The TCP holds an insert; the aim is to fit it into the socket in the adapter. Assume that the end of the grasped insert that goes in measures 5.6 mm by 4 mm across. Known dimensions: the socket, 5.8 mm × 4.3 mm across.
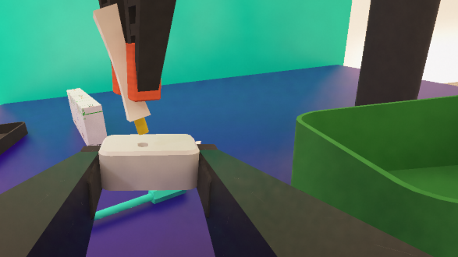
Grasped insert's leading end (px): (143, 132)
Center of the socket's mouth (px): (142, 144)
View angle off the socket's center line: 72 deg
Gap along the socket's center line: 5.9 mm
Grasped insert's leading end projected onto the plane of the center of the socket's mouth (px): (143, 147)
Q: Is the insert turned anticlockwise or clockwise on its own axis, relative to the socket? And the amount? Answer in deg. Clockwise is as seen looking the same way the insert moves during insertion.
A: Unclear from this view: probably between 17 deg clockwise and 16 deg anticlockwise. A closer look or another angle would help.
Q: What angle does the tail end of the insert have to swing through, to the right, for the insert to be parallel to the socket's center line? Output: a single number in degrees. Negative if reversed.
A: 16
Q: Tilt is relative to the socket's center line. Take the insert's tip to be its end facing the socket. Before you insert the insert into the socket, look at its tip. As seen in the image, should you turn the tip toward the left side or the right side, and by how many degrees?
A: The left side, 16 degrees
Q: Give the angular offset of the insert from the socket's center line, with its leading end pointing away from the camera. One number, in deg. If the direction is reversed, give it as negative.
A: -5
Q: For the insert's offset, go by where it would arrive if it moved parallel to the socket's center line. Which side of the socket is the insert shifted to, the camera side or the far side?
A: The camera side, 3.8 mm.
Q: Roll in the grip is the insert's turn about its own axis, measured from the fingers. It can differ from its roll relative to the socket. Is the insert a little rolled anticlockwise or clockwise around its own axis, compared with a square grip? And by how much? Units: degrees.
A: Unclear from this view: somewhere between 37 deg clockwise and 4 deg clockwise. A closer look or another angle would help.
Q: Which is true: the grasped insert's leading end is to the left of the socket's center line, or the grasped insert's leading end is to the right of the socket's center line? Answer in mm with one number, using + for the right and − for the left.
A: 0.3
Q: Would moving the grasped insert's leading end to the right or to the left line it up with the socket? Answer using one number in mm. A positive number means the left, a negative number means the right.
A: 0.3
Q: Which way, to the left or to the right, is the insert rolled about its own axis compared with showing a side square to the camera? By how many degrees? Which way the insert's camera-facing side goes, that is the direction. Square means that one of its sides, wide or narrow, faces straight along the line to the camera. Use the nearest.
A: Unclear from this view: somewhere between 21 deg left and 12 deg right. I'd look again from closer, or from another side.
